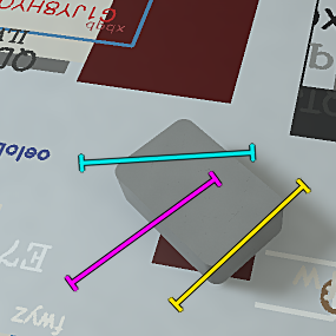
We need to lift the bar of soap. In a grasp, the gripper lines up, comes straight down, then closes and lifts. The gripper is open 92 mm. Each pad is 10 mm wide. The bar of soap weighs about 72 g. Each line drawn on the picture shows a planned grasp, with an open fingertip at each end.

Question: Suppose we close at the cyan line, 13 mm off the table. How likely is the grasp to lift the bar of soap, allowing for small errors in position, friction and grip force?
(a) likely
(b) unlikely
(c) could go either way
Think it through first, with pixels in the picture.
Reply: Open fingertips: [81, 163] and [252, 152]
Way in: clear.
The fingers overlap it by 9 mm from their tips.
They meet a corner or a slope.
That's too steep for friction to hold.
Answer: b
